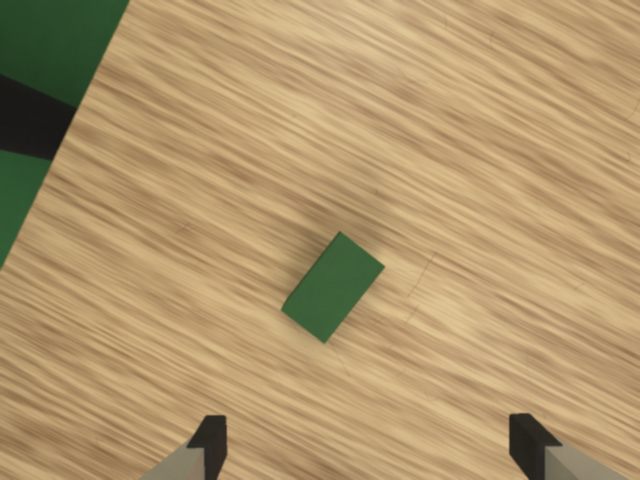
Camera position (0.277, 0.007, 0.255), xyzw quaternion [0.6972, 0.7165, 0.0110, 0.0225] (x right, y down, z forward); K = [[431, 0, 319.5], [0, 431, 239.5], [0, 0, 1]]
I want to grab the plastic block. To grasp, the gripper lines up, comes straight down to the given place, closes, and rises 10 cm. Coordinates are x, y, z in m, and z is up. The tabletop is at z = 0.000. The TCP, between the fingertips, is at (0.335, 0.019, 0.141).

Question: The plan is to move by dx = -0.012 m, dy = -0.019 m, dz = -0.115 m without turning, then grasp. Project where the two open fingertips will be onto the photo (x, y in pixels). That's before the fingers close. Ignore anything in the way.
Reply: (241, 305) and (382, 304)

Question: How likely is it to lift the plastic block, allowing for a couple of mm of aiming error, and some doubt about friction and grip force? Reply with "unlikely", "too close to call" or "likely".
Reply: likely

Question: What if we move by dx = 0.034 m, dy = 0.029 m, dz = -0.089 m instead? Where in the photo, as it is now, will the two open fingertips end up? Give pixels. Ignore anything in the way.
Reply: (328, 413) and (486, 412)

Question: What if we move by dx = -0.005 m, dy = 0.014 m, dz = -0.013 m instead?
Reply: (282, 400) and (536, 398)
